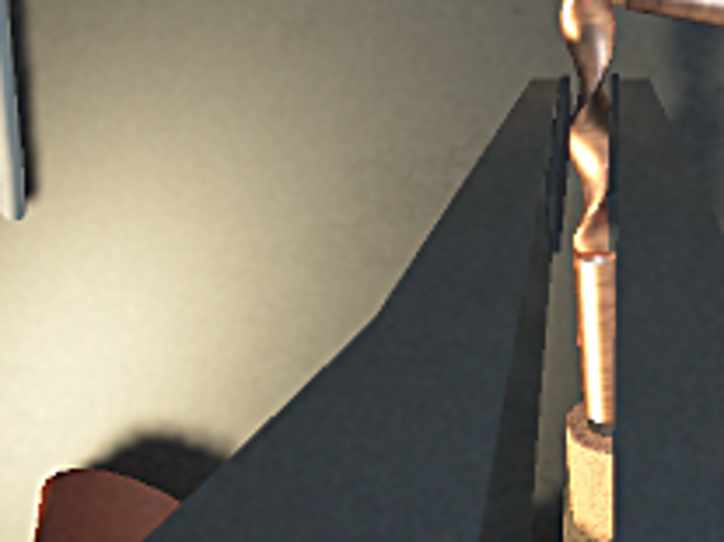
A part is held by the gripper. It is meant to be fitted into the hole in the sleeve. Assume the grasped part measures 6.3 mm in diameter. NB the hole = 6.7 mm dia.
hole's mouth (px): (610, 421)
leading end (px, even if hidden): (605, 409)
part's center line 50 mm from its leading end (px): (591, 125)
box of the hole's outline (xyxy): [588, 406, 632, 436]
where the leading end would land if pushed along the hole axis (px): (606, 422)
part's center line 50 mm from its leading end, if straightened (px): (596, 118)
